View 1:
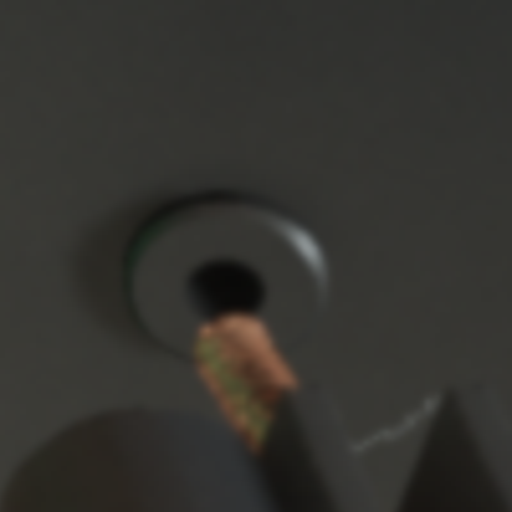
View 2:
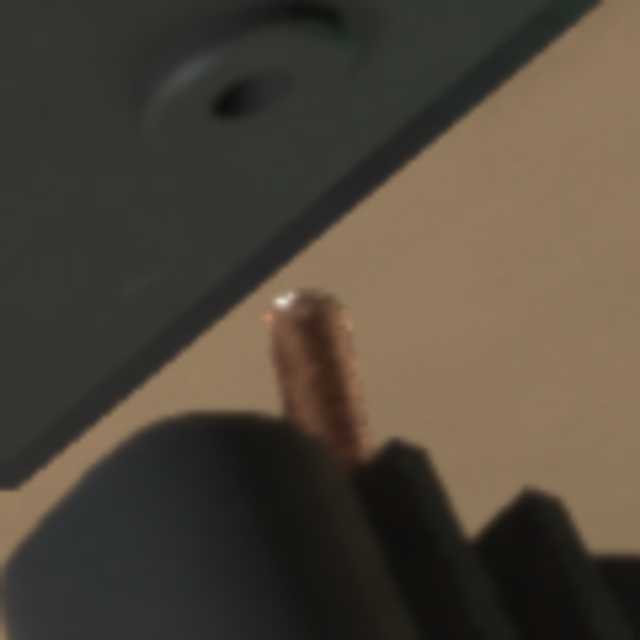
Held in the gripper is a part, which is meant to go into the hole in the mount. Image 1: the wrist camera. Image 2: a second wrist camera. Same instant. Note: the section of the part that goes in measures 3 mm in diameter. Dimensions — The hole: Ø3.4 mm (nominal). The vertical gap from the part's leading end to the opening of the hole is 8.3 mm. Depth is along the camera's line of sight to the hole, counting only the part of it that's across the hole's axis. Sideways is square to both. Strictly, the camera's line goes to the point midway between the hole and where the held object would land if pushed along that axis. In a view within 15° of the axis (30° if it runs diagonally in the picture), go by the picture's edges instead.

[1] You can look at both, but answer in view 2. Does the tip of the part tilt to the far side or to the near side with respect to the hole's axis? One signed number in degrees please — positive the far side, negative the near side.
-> 13
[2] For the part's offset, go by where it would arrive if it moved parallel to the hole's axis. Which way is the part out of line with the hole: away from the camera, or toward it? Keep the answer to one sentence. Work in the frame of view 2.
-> It is out of line away from the camera.
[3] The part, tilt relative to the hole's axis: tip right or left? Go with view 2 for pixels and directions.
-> Right
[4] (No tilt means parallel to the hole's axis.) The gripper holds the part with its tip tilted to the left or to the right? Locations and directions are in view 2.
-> The tip is tilted to the right.
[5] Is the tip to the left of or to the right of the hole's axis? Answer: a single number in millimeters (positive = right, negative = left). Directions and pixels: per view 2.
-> -2
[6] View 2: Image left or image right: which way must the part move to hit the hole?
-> Image right
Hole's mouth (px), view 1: (224, 291)
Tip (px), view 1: (229, 346)
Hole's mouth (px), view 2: (252, 94)
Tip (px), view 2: (304, 311)
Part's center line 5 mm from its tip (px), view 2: (325, 421)
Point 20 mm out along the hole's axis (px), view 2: (486, 553)
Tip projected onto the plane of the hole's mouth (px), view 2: (214, 132)
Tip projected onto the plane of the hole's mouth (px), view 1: (227, 241)
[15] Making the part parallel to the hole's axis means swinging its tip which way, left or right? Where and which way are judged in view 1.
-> Right
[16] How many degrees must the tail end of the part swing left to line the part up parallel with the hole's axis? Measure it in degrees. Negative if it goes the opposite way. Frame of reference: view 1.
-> 18
